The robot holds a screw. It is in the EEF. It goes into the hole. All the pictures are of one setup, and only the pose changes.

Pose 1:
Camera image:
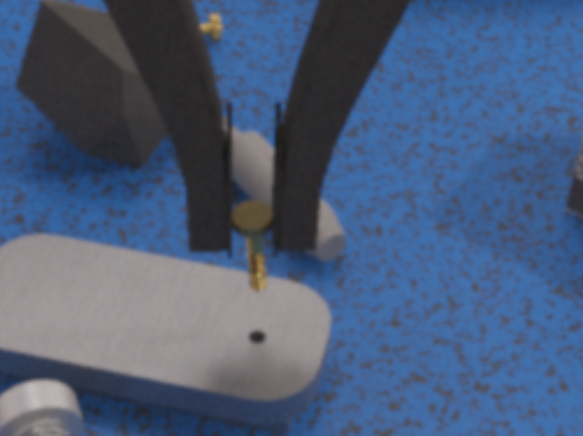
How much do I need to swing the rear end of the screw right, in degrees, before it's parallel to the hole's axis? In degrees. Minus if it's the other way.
4.1
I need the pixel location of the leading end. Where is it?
(258, 285)

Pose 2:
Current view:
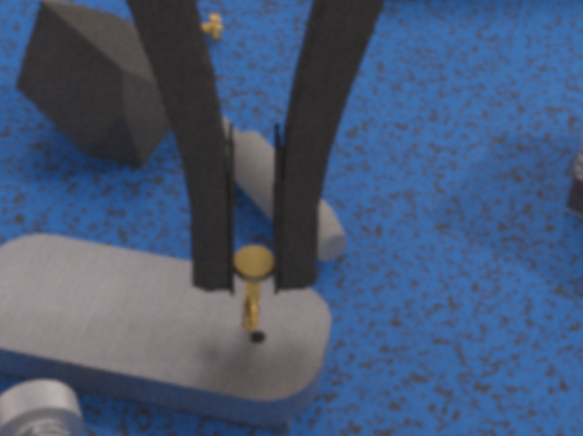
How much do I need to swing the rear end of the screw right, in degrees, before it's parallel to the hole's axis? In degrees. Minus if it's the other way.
-1.8
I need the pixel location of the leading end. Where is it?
(250, 324)

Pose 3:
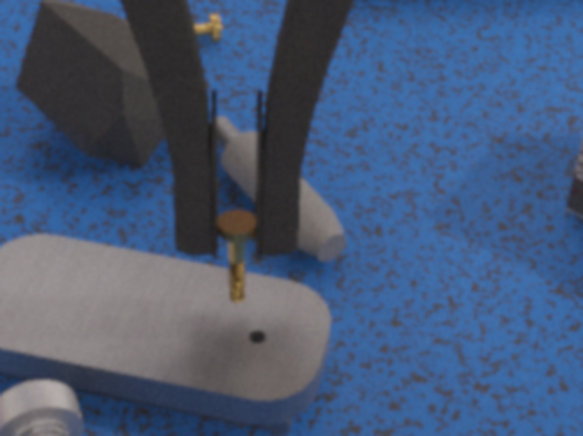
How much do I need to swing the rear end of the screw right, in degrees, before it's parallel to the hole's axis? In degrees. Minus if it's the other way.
0.5
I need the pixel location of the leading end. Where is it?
(237, 298)

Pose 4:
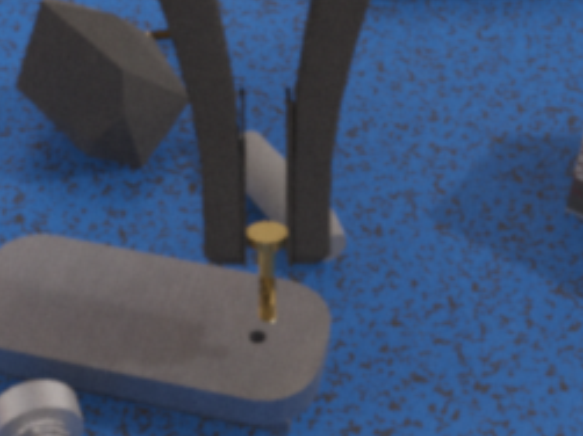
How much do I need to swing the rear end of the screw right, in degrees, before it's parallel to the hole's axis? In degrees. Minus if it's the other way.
1.5
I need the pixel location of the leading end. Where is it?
(267, 318)
